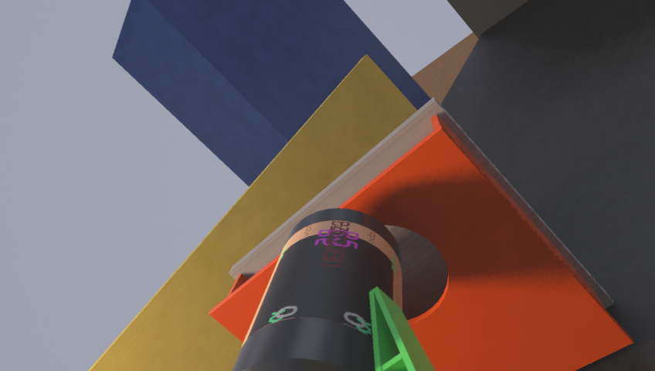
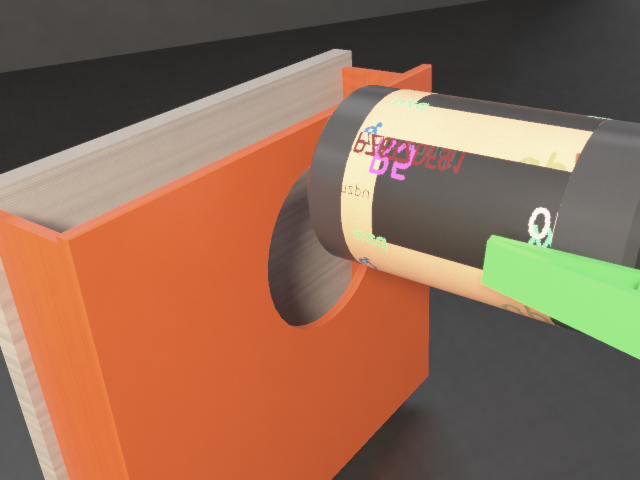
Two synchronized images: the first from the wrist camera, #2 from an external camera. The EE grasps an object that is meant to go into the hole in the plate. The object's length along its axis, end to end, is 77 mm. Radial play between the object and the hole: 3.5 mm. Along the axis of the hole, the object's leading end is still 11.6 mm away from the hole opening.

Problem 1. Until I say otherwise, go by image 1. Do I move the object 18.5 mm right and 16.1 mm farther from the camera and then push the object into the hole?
Yes. It's already straight, so go ahead.
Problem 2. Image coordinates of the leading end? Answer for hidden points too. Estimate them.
(342, 257)
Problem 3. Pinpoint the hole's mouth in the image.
(385, 279)
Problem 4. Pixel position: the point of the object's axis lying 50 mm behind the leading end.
(323, 352)
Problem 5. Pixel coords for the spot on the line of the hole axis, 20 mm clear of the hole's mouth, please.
(384, 309)
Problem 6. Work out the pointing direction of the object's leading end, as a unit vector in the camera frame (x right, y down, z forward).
[0.14, -0.41, 0.90]
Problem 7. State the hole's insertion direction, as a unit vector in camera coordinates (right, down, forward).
[0.14, -0.41, 0.90]
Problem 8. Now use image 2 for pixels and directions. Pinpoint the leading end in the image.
(356, 172)
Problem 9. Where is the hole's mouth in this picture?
(328, 241)
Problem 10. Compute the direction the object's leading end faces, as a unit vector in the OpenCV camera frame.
[-0.80, -0.24, 0.55]
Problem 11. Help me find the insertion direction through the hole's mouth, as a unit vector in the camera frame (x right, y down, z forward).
[-0.80, -0.24, 0.55]
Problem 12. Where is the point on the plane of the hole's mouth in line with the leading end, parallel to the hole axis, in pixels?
(321, 164)
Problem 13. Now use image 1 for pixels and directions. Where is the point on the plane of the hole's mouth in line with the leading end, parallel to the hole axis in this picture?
(345, 241)
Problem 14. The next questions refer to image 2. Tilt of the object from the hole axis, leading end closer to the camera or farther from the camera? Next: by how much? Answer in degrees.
0°
